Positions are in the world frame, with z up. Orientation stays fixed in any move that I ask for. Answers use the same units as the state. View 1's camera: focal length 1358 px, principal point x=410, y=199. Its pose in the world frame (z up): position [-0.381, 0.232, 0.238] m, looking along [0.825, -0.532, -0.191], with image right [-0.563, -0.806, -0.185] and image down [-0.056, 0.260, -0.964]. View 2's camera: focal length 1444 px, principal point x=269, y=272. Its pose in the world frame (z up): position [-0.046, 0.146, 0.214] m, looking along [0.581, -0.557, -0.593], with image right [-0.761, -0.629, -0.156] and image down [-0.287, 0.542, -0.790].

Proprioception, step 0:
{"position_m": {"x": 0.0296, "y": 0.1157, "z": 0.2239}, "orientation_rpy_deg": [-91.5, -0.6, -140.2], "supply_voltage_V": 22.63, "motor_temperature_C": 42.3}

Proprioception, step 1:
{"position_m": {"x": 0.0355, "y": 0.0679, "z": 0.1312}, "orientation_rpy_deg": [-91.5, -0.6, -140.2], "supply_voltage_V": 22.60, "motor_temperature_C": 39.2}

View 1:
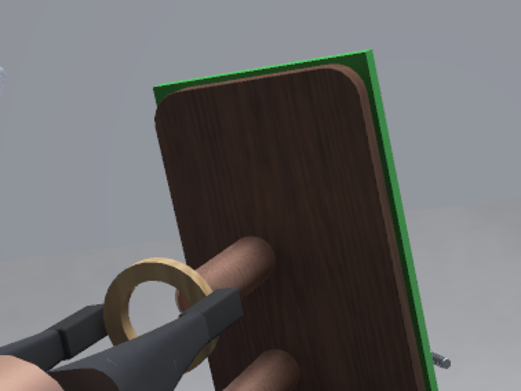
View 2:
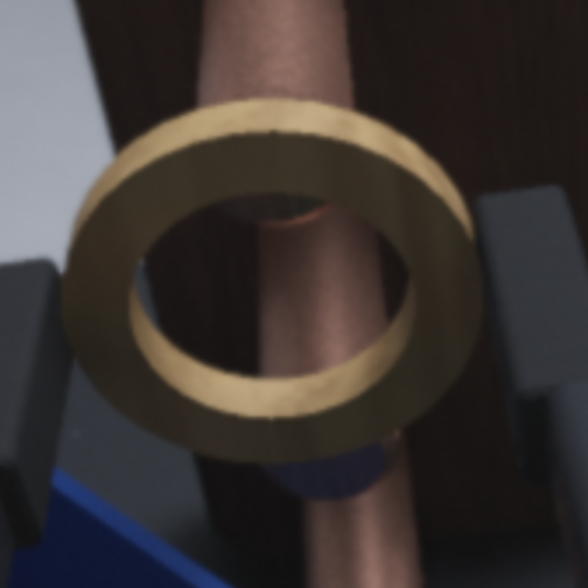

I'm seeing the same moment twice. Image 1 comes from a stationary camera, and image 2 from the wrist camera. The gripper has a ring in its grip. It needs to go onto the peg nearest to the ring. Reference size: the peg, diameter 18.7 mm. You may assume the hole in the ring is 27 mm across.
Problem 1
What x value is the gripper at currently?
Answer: 0.0355
